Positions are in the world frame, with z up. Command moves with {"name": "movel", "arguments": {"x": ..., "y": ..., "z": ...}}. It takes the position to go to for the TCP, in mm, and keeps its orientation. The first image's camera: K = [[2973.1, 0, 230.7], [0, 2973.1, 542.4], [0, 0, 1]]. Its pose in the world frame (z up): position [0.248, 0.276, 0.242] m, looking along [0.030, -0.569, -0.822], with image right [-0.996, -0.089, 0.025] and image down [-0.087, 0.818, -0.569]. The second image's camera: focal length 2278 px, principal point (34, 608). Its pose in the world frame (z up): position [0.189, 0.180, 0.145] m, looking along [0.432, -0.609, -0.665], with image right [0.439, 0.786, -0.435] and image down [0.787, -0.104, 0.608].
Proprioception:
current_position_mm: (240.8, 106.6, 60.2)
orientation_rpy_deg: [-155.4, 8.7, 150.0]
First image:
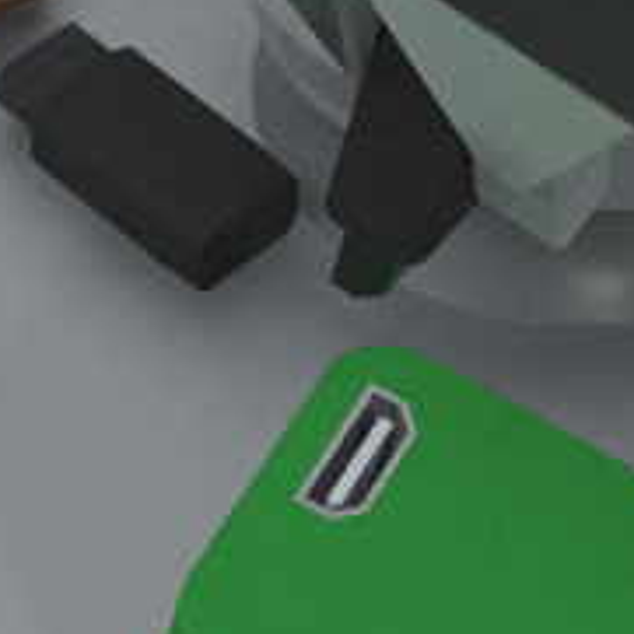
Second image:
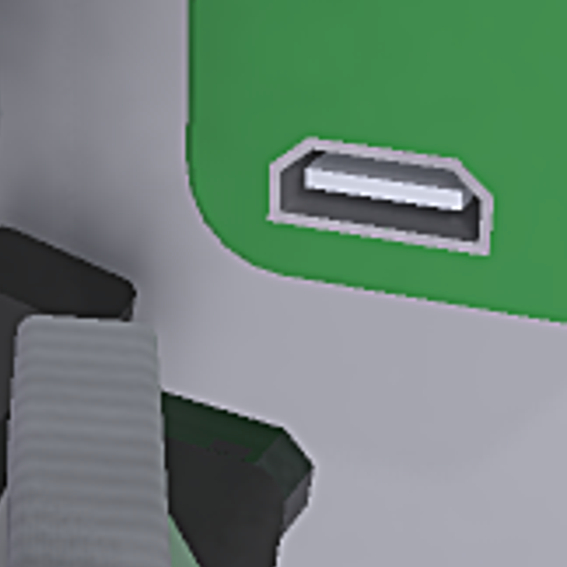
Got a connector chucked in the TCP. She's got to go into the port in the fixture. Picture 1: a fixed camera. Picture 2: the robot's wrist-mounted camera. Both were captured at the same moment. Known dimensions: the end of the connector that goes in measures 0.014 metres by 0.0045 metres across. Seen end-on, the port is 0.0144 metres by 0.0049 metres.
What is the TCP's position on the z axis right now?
60.2
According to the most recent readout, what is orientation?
[-155.4, 8.7, 150.0]
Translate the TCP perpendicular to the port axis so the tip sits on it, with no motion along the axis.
{"name": "movel", "arguments": {"x": 237.3, "y": 108.0, "z": 59.6}}
